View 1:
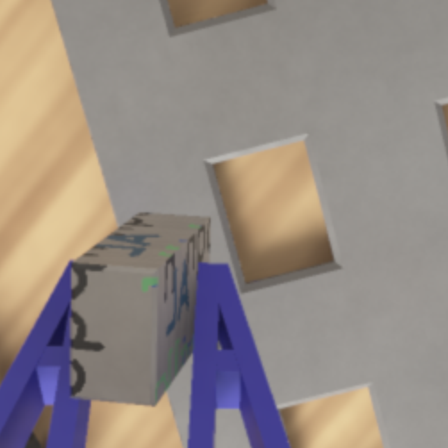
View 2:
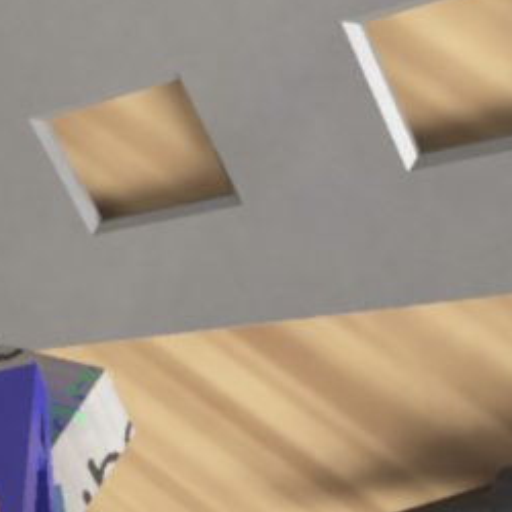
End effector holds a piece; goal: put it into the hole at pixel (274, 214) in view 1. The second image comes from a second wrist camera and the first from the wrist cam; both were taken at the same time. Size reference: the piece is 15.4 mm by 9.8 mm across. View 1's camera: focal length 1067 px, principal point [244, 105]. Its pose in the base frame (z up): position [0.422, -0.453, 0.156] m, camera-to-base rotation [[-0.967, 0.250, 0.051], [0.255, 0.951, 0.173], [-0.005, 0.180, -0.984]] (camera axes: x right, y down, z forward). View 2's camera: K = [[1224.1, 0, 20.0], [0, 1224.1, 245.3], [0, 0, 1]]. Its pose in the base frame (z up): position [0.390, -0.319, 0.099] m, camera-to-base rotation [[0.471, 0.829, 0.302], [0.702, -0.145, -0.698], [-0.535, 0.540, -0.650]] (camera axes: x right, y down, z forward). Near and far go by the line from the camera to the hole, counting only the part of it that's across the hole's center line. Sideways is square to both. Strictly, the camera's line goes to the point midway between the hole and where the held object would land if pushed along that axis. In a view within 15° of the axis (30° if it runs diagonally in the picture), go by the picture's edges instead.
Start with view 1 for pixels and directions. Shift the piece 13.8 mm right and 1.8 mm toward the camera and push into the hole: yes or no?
No. Swing the piece's back end 10.6° right and 3.3° away from the camera, pivoting on its tip. Turn it 16.0° counterclockwise, as seen from its back end. Then make that move, and push it straight in.
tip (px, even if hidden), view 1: [174, 270]
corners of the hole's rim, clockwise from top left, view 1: [212, 164], [304, 141], [335, 263], [245, 286]
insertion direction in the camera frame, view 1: [0.00, -0.18, 0.98]
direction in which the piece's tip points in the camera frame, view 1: [0.18, -0.11, 0.98]
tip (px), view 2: [63, 382]
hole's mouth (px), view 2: [131, 159]
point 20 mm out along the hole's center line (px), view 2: [40, 255]
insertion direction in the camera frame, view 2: [0.53, -0.54, 0.65]
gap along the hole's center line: 23.7 mm
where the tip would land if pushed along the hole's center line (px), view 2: [165, 261]
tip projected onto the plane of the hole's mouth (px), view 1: [185, 219]
